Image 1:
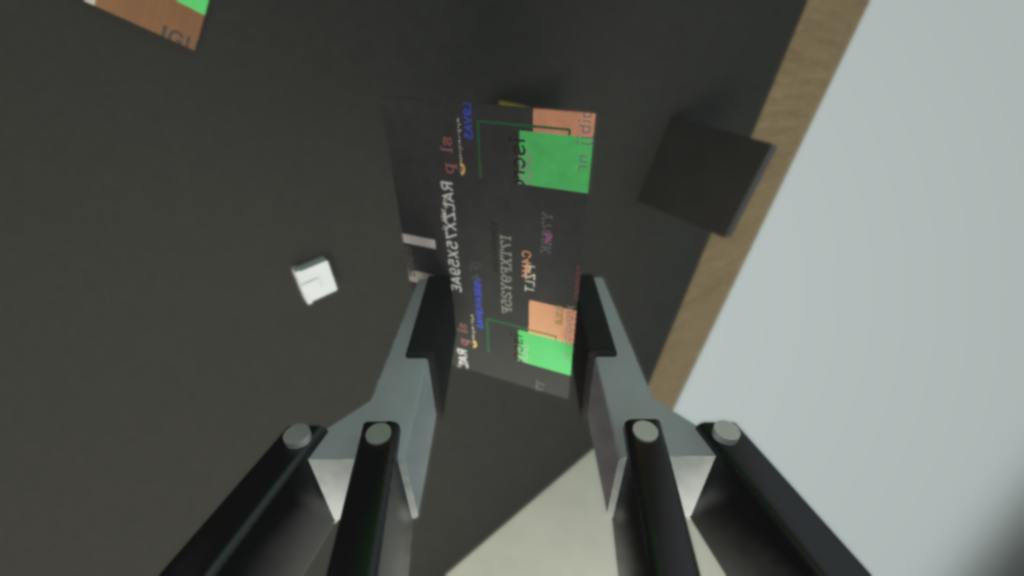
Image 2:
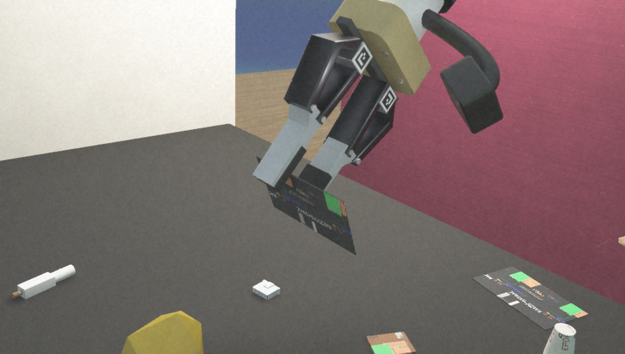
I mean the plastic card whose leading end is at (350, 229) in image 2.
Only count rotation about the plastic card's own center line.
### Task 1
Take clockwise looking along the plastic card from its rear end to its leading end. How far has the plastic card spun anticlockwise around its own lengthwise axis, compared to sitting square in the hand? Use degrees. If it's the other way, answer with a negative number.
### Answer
+23

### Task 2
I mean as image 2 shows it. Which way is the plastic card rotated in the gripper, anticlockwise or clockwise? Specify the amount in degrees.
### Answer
23° clockwise

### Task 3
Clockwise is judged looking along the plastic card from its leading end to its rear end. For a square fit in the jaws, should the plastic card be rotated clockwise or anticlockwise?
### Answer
Anticlockwise

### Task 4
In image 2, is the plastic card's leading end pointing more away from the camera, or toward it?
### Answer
Toward

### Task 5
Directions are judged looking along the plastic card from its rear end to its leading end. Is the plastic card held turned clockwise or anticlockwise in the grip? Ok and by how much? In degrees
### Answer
23° anticlockwise
